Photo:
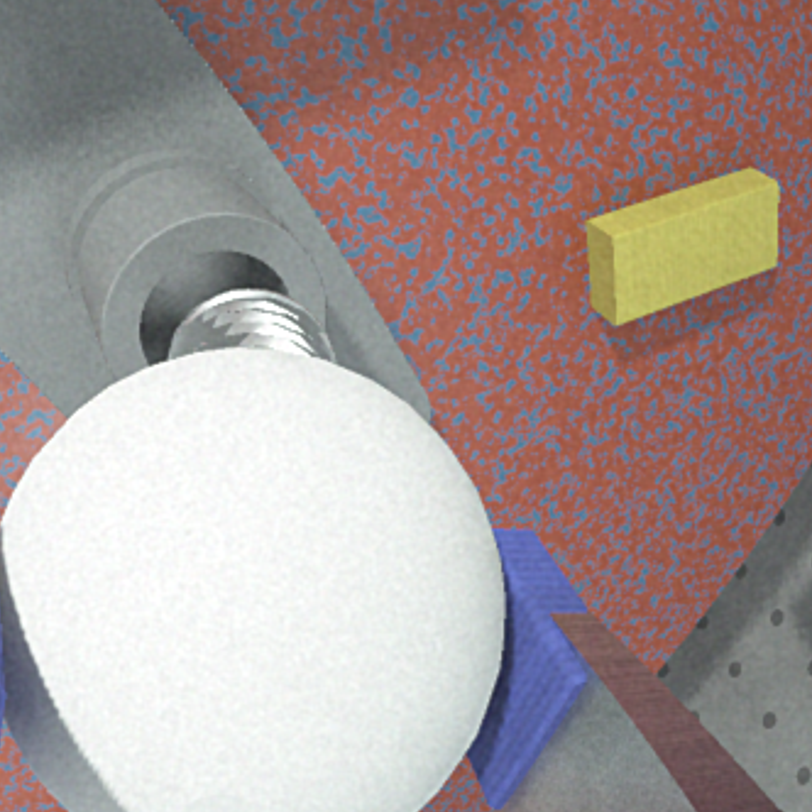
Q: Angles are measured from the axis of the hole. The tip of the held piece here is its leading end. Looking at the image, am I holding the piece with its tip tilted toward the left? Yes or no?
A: No
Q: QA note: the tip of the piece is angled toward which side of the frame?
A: Right
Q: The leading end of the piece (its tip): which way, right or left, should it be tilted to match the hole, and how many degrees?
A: Left, 17°
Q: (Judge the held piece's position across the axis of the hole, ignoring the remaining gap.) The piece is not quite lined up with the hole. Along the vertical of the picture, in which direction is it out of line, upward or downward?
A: Upward
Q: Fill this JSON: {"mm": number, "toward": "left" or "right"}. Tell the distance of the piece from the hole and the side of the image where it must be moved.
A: {"mm": 1.0, "toward": "left"}
